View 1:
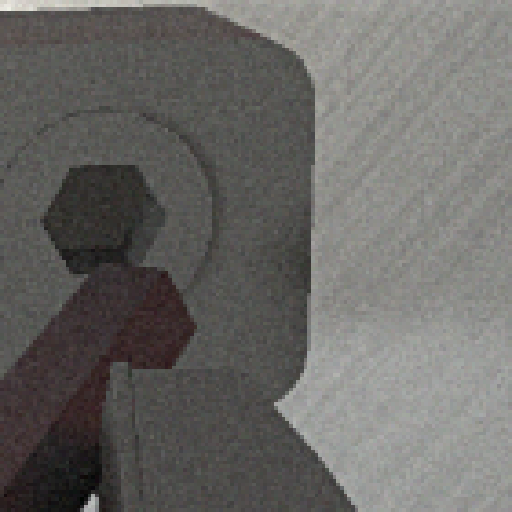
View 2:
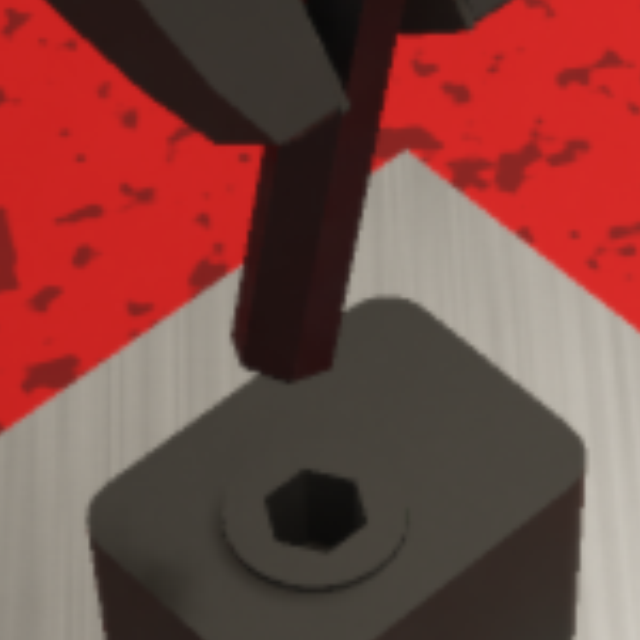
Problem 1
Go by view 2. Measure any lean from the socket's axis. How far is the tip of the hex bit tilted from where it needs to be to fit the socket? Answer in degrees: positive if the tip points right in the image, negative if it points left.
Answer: -12°
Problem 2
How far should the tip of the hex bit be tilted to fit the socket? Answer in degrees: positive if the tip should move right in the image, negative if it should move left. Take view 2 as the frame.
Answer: +12°
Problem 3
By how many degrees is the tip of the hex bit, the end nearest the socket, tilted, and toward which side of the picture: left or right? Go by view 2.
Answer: 12° to the left
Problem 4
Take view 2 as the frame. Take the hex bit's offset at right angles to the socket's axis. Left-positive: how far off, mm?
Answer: 2.4 mm
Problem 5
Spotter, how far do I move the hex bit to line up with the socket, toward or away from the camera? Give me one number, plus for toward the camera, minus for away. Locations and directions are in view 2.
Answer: +3.0 mm
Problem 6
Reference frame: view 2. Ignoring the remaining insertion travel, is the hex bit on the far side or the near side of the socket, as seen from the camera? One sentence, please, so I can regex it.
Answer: It is on the far side.
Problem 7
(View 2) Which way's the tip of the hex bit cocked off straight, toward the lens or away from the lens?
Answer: Toward
